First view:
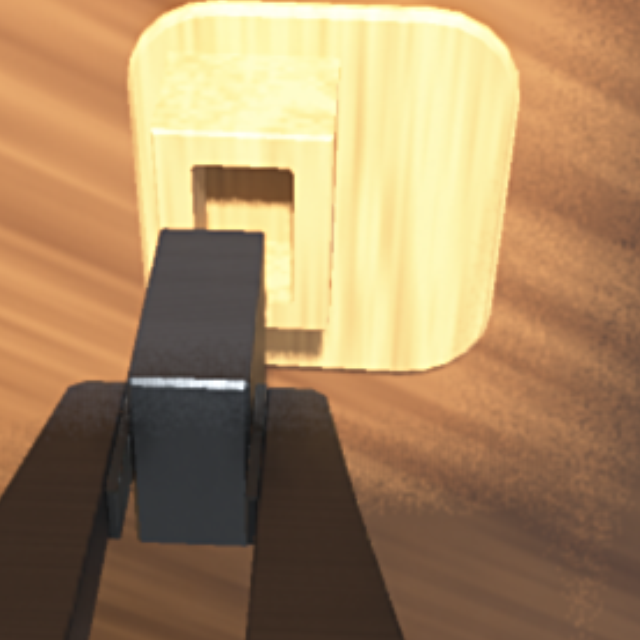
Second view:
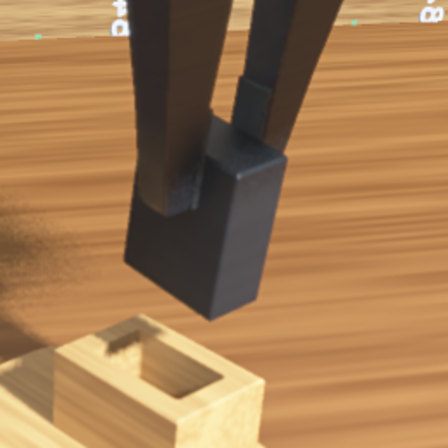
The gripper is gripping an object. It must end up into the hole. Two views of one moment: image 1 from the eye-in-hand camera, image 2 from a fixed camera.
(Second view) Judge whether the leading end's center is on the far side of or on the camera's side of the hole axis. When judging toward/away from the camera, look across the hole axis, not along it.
camera's side
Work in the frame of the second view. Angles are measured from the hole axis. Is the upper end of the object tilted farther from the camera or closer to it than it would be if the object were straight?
closer
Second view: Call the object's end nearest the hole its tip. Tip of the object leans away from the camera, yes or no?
Yes
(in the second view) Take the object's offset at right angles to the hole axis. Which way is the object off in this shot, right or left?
It's off to the right.
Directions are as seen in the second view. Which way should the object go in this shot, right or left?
It should go left.
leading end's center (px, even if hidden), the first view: [214, 306]
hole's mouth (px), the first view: [243, 237]
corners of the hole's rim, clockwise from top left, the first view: [190, 163], [294, 168], [293, 304], [197, 300]
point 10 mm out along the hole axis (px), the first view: [235, 296]
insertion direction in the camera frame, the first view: [0.08, -0.66, 0.75]
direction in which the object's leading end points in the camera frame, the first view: [0.06, -0.56, 0.83]
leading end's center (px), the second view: [188, 282]
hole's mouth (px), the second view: [158, 363]
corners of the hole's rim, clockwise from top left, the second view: [90, 349], [140, 328], [227, 377], [177, 401]
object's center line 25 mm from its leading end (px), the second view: [214, 136]
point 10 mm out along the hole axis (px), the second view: [161, 309]
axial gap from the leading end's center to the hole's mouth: 15.9 mm
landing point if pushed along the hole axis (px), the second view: [181, 369]
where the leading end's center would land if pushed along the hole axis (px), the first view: [229, 210]
